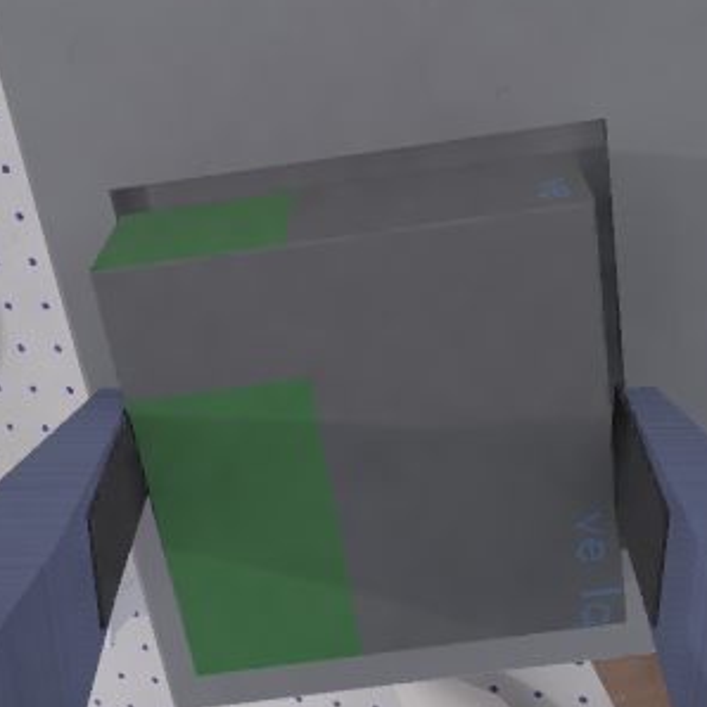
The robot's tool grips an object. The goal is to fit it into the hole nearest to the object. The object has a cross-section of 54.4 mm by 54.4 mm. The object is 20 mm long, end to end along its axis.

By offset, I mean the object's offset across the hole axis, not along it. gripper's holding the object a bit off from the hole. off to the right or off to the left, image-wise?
to the left

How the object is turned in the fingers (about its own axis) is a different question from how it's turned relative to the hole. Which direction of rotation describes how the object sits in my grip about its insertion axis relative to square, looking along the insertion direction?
Counterclockwise

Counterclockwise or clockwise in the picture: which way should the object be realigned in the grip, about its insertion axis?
clockwise

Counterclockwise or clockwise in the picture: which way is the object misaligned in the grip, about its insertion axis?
counterclockwise
